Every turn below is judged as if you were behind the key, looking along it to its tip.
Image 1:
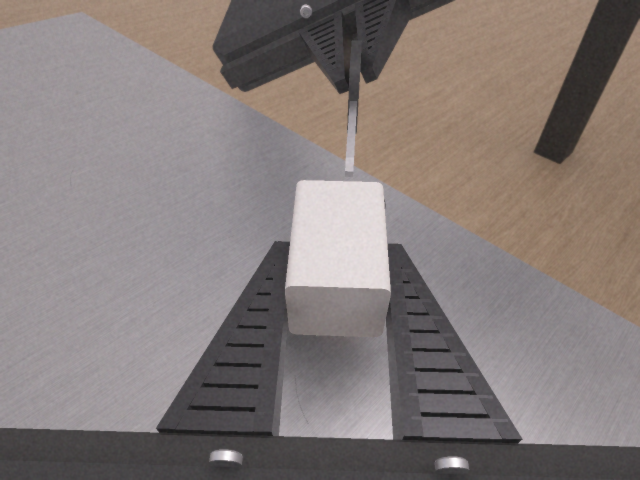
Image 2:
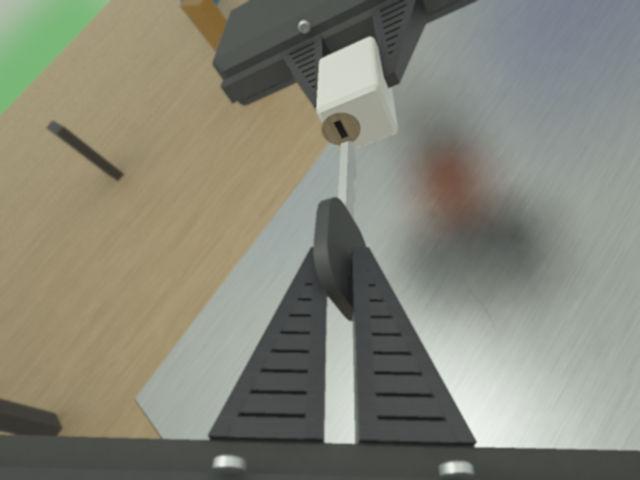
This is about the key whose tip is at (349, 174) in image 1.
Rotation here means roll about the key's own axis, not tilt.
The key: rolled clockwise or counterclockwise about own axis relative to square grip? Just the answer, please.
Counterclockwise
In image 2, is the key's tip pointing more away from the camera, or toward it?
Away
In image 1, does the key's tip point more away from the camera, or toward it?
Toward
